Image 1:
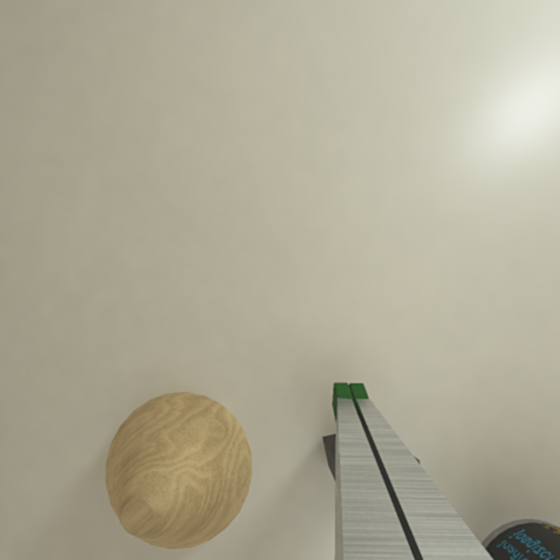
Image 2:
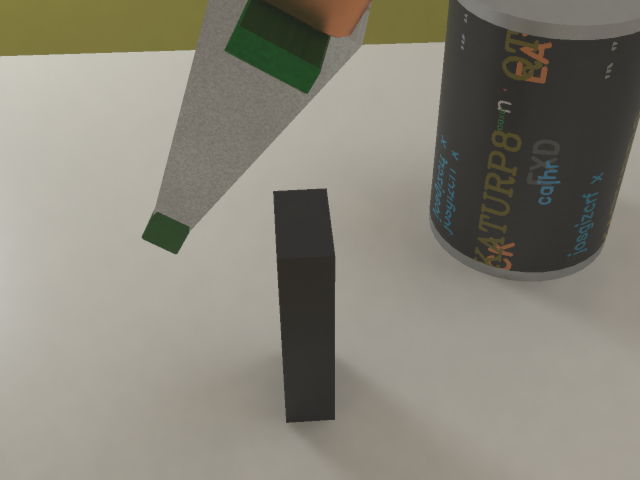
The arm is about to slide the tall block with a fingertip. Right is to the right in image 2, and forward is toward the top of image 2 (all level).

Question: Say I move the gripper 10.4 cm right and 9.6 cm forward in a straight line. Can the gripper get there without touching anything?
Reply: No
